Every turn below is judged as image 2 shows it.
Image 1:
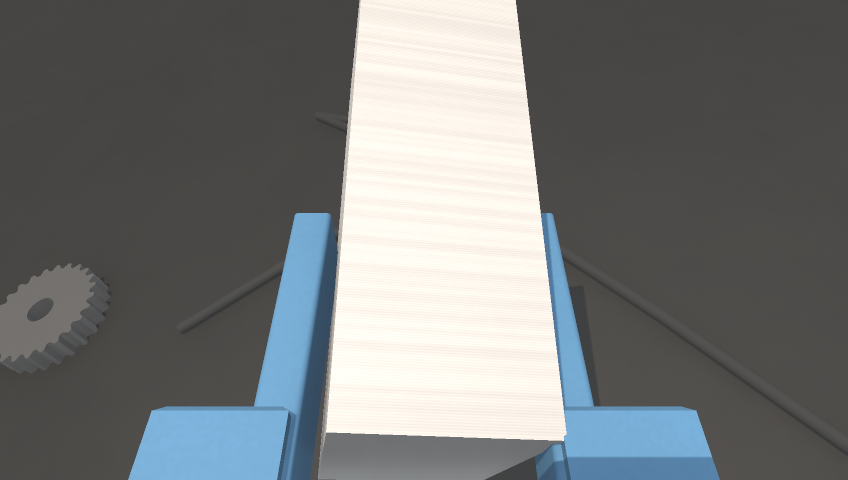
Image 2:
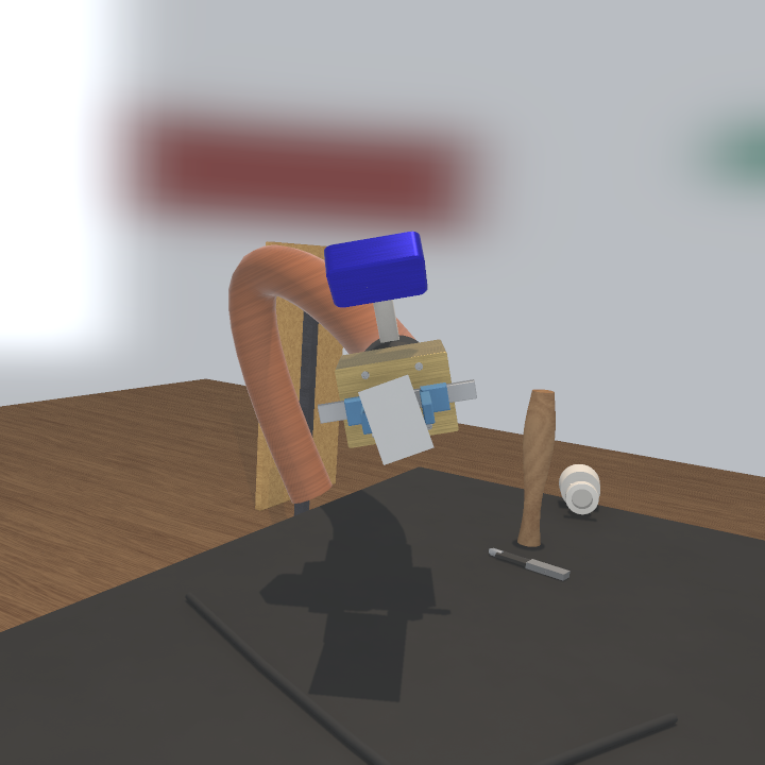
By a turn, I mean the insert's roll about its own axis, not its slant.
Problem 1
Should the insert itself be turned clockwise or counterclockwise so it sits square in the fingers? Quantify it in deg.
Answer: 10° clockwise

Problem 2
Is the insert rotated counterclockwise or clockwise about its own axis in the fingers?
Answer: counterclockwise

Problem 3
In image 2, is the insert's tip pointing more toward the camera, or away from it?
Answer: toward

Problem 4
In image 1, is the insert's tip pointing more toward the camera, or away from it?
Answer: away
